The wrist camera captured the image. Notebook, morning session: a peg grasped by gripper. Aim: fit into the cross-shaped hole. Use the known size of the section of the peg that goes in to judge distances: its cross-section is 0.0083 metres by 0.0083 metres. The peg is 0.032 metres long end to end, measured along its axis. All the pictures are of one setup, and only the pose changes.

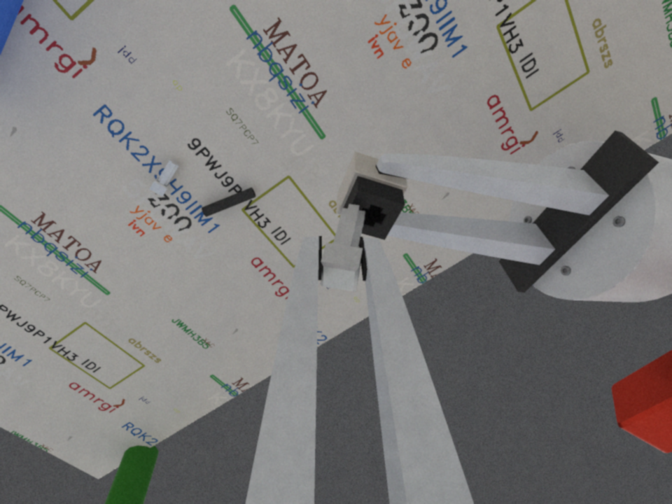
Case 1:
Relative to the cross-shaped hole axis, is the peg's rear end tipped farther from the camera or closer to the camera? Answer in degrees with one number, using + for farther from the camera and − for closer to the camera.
2

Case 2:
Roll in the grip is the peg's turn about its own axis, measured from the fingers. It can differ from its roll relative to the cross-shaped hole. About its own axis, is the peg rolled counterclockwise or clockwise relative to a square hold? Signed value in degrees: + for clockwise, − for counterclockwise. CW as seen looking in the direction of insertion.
0
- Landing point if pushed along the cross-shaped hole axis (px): (353, 209)

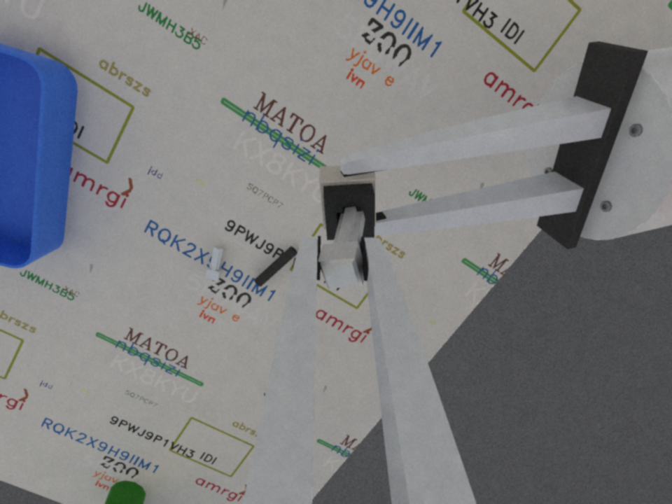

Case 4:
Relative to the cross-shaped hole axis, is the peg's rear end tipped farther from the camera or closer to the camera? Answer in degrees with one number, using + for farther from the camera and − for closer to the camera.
4

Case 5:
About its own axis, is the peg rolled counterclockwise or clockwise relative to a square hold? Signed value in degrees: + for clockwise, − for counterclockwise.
-17
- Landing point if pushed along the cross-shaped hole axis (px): (352, 215)

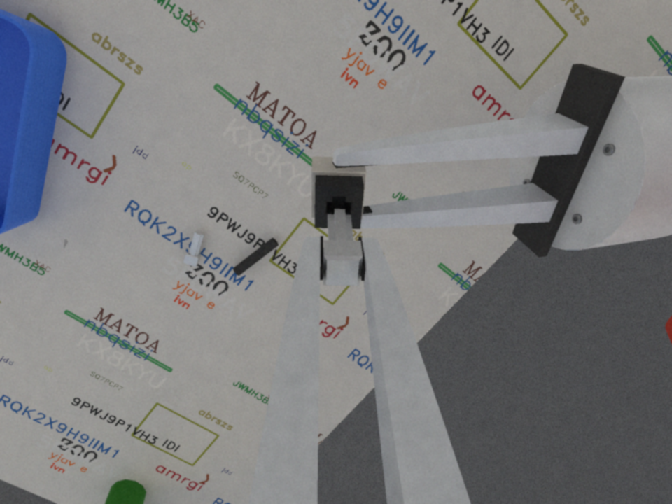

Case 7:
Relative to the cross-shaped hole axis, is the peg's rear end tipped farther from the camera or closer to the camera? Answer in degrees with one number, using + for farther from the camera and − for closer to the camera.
0

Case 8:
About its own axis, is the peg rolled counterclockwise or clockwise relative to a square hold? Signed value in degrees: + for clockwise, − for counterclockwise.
0
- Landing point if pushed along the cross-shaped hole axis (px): (338, 208)

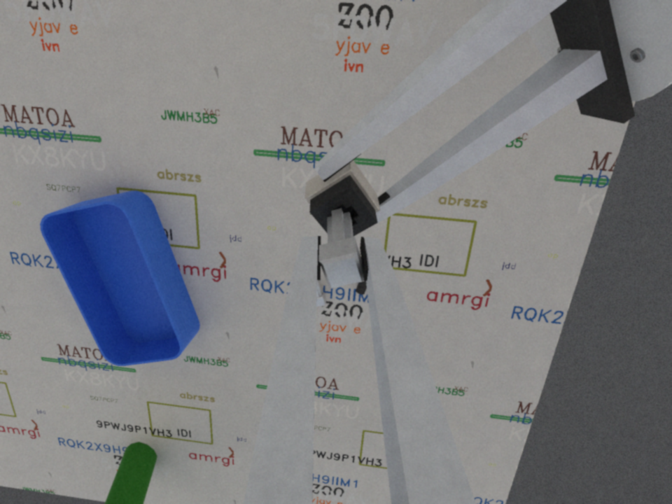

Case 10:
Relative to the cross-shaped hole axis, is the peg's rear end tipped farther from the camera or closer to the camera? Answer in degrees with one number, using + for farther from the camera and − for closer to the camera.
0

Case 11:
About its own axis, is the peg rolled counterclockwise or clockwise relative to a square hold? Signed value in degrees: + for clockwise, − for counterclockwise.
-18
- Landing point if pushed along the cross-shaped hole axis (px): (339, 217)

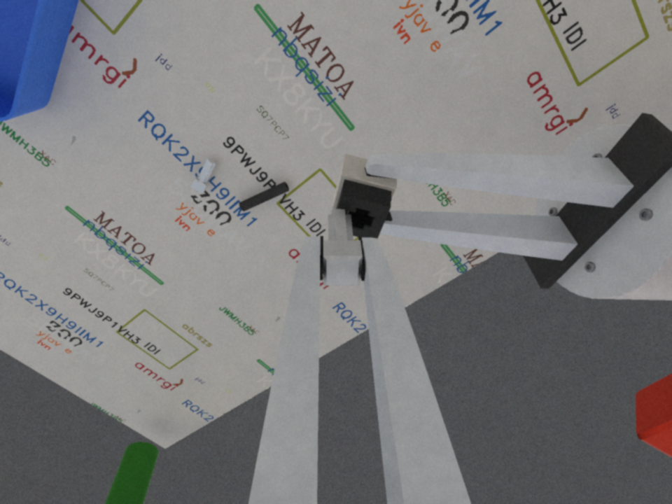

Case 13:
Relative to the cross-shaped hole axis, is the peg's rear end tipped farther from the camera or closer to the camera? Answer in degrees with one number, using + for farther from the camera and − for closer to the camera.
-11

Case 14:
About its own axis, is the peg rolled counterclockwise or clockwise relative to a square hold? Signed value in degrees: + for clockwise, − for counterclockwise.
-1
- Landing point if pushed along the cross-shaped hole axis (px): (340, 214)

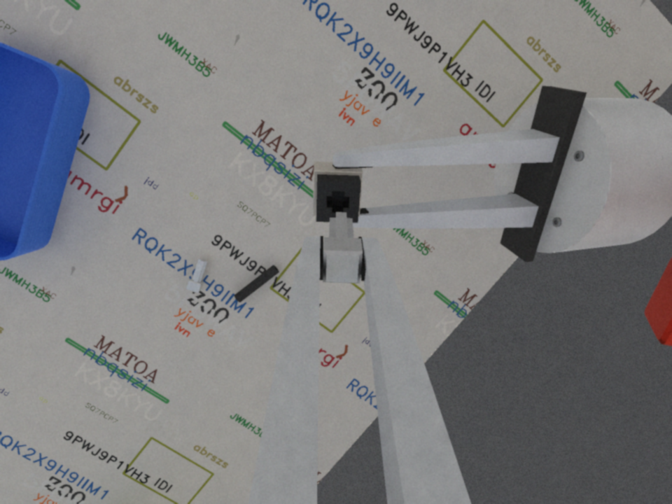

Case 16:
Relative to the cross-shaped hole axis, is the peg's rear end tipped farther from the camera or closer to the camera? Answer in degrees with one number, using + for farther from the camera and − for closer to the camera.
2

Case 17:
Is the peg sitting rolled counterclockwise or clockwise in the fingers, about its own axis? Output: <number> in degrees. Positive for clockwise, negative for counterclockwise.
0
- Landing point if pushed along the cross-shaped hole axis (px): (338, 198)

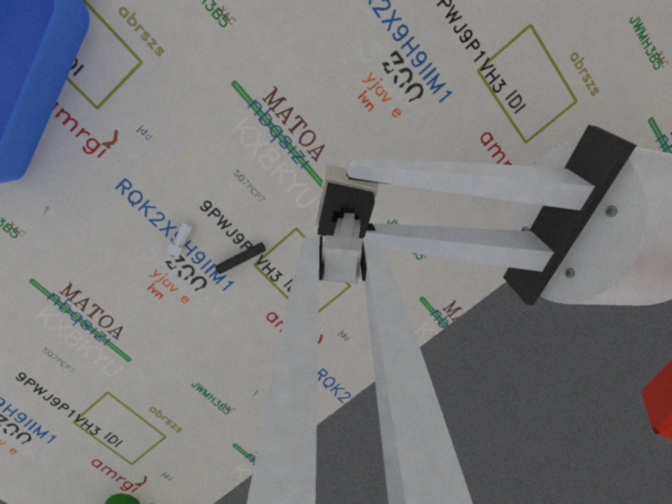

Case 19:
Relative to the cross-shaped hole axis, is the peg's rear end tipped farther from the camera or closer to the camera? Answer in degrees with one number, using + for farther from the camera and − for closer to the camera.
-4

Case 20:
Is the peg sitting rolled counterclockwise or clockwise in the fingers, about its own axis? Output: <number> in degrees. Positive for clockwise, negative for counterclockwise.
0
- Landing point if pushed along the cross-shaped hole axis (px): (349, 218)

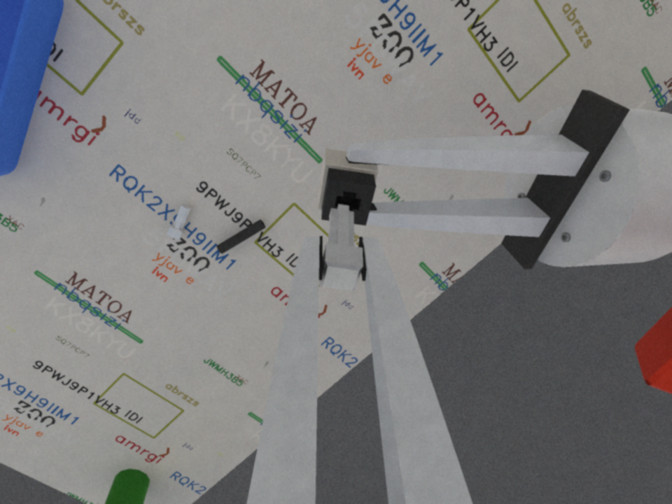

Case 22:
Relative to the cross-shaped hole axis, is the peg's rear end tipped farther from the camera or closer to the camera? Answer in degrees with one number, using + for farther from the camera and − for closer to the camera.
6

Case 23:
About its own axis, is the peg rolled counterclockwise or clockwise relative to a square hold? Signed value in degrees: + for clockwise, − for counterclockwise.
8
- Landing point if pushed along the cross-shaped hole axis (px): (340, 198)
